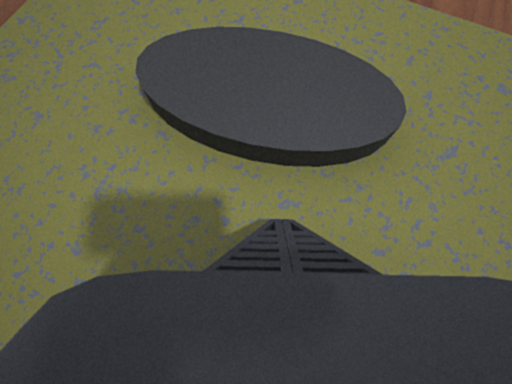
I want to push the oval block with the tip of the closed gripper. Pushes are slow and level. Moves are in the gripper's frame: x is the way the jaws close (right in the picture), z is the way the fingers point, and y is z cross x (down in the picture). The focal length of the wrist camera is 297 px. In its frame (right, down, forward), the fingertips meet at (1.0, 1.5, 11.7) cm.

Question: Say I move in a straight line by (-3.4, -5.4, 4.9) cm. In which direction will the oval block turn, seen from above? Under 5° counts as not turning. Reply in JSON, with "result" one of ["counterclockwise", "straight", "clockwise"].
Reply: {"result": "clockwise"}

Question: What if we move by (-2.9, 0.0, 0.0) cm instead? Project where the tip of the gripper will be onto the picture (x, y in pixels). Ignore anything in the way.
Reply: (206, 227)

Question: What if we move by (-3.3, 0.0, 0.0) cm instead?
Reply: (197, 227)

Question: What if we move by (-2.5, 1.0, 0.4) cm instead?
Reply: (219, 244)
